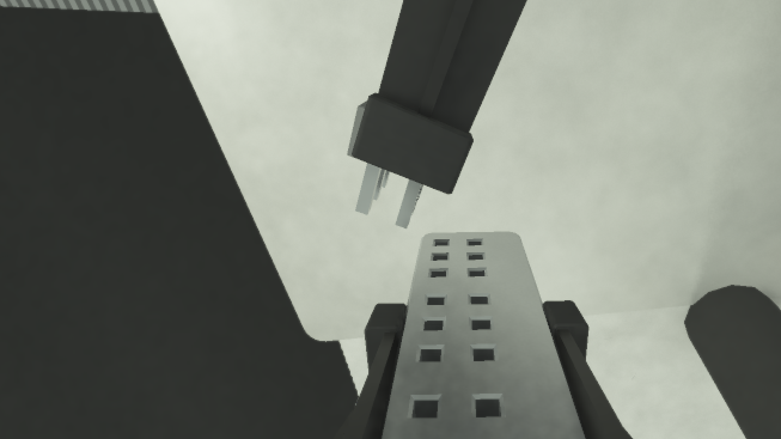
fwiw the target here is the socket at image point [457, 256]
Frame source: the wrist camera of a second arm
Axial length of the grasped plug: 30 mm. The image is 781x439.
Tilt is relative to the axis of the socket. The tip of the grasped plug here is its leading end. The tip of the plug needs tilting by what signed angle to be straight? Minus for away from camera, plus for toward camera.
+7°
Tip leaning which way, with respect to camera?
Away from the camera.
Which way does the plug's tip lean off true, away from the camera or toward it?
Away
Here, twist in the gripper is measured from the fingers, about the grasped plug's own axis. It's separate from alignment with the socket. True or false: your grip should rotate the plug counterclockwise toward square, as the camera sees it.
True
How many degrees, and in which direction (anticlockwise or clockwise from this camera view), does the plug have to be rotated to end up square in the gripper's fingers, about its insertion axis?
4°, anticlockwise
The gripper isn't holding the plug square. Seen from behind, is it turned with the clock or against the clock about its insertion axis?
It's turned with the clock.
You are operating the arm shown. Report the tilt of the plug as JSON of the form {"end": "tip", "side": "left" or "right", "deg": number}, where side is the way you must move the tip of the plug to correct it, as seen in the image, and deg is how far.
{"end": "tip", "side": "right", "deg": 20}
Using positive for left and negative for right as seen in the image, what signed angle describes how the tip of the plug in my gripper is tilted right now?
20°
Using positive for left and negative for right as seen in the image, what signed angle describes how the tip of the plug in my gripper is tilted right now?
20°
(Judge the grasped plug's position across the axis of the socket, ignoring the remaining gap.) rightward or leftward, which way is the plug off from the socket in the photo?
leftward
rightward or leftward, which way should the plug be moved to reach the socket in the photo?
rightward
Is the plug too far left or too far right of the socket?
left
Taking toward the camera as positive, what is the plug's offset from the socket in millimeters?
-3.6 mm
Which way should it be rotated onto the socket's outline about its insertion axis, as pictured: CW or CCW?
CCW
